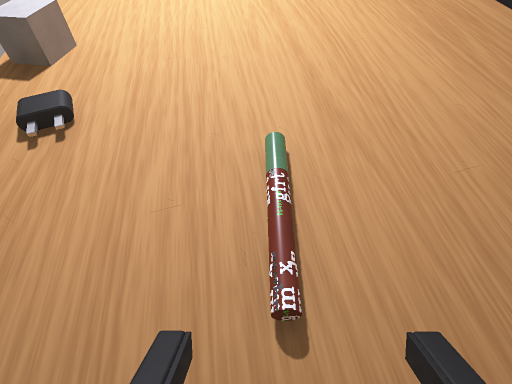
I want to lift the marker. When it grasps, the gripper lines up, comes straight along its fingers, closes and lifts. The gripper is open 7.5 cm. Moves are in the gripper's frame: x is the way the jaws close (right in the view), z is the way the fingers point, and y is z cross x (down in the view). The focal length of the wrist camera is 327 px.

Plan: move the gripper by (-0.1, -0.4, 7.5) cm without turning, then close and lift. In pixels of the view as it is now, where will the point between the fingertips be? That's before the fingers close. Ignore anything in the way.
(283, 258)

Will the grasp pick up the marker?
Yes

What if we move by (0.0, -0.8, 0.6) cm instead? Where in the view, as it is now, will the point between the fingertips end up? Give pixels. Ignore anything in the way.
(296, 316)

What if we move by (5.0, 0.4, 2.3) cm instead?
(411, 320)

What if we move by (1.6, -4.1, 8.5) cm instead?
(311, 192)

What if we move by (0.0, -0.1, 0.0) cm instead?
(297, 342)

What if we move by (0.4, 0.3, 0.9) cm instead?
(305, 336)

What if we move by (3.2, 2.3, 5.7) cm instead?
(348, 318)

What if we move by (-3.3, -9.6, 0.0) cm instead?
(191, 60)
